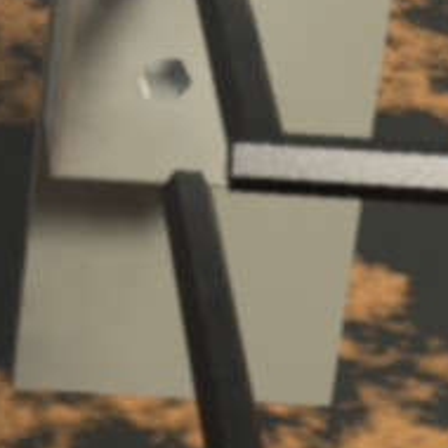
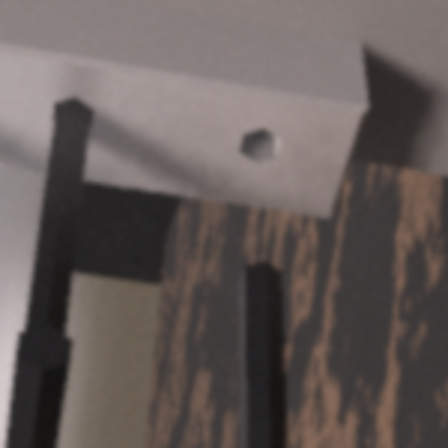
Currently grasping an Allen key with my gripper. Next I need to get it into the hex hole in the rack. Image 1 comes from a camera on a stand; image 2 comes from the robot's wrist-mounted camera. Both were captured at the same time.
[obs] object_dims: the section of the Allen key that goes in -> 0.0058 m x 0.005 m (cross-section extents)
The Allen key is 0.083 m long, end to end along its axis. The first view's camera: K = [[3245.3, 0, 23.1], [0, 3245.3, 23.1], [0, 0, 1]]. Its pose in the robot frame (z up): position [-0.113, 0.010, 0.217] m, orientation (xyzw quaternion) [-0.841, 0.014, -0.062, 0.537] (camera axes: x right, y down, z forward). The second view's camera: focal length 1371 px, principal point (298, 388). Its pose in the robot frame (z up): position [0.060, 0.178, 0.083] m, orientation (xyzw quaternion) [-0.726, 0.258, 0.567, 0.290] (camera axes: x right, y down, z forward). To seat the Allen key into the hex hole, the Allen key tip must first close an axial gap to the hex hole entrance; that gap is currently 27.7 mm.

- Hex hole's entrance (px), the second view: (259, 146)
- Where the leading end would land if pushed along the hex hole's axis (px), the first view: (165, 78)

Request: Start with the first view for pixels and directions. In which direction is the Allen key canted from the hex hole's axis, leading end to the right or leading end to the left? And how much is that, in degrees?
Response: Left, 0.1 deg
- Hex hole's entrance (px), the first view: (165, 80)

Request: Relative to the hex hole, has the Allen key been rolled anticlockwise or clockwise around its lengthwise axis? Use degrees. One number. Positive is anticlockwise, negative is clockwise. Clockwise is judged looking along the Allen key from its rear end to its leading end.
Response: 0.0
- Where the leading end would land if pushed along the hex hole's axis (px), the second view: (258, 145)
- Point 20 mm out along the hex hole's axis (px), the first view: (179, 159)
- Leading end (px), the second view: (261, 274)
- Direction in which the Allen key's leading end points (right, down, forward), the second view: [-0.03, -0.73, 0.68]
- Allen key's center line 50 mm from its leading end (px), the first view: (231, 434)
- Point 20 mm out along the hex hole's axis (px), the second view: (262, 236)
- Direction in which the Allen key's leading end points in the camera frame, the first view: [-0.04, -0.42, 0.91]
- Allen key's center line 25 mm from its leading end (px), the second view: (264, 416)
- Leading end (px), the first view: (185, 189)

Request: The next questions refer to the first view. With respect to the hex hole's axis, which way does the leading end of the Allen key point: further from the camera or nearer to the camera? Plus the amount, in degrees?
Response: Further, 0.2 deg

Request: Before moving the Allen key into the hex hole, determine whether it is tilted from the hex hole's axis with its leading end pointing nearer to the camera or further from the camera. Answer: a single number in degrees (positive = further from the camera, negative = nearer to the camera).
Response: 0.2
